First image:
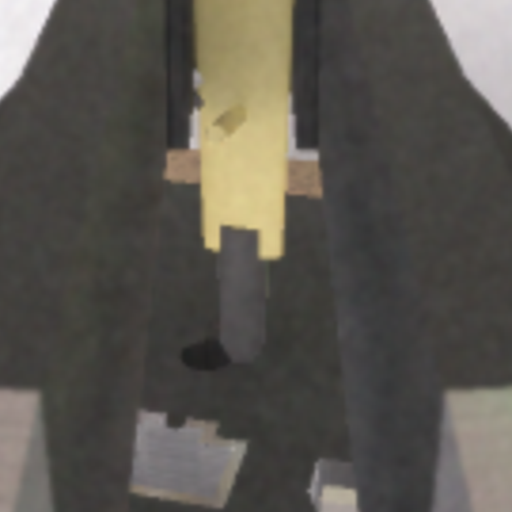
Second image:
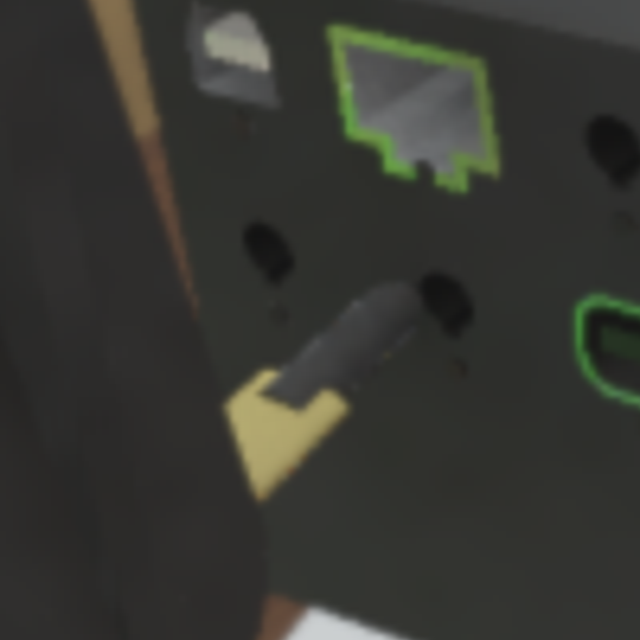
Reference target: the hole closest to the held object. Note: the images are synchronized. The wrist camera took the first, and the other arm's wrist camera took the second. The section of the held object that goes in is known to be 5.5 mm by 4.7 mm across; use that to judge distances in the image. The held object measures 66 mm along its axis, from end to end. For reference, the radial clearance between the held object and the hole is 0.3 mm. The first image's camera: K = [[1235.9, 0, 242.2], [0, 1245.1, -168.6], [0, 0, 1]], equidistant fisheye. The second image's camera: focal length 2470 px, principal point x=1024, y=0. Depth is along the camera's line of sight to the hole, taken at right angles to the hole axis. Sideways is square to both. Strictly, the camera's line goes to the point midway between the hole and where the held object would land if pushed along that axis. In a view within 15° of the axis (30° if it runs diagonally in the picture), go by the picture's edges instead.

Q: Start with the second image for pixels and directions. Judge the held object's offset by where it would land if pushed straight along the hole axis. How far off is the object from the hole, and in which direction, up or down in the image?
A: 2.1 mm up
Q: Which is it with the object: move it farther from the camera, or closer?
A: Move it closer to the camera, 3.1 mm.
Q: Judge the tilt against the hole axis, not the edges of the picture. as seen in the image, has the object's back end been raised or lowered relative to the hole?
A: it's been lowered.
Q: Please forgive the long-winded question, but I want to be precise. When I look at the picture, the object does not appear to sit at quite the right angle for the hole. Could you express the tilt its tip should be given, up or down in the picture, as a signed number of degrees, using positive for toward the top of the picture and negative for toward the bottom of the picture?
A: -5.1°
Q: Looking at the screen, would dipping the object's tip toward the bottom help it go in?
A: Yes
